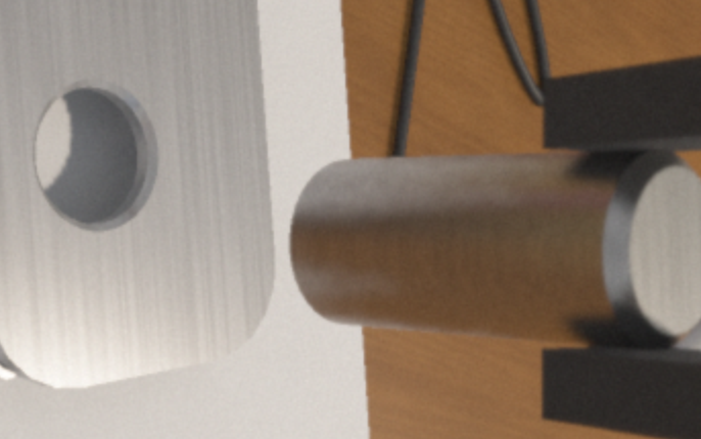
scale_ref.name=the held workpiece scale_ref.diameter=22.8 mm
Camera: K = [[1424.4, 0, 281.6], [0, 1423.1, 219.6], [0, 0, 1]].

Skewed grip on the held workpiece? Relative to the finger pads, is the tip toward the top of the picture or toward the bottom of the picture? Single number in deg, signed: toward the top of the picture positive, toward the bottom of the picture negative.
1
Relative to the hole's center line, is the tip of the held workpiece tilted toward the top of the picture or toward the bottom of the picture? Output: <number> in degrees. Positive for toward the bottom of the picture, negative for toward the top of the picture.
-1
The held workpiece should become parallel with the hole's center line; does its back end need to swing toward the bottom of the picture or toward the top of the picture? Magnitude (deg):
Up, 1 deg
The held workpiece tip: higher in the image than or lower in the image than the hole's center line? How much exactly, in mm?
Lower, 14.3 mm
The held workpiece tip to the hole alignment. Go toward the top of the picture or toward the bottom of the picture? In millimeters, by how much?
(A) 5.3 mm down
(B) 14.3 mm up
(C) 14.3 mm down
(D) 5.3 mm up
B
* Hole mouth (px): (97, 155)
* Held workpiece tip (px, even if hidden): (338, 241)
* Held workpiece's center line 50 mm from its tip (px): (655, 250)
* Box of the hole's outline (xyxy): [39, 86, 152, 223]
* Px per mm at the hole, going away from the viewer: 4.9
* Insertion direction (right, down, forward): [-0.68, 0.01, 0.73]
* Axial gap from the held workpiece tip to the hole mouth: 56.9 mm
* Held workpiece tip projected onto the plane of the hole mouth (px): (98, 240)
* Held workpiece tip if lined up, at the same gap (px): (337, 138)
